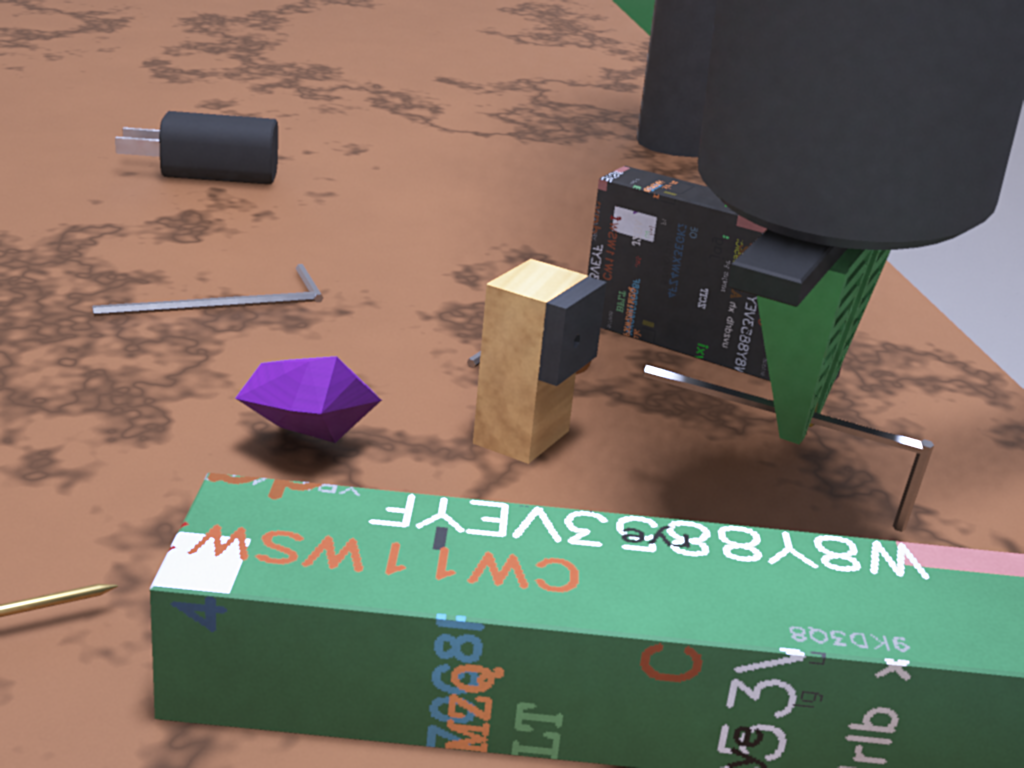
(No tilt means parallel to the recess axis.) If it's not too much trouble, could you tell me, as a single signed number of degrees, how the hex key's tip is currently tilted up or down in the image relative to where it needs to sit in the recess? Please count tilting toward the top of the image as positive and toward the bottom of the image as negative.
-2.1°
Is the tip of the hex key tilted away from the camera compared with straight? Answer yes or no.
no
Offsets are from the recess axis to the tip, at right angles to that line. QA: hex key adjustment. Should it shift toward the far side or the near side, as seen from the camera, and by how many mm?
Near side, 3 mm
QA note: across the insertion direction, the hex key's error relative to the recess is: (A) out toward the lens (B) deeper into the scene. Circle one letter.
B
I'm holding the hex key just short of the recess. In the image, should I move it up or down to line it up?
up
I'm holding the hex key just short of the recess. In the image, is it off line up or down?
down
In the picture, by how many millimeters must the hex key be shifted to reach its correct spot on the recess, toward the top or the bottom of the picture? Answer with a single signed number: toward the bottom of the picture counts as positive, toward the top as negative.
-2 mm
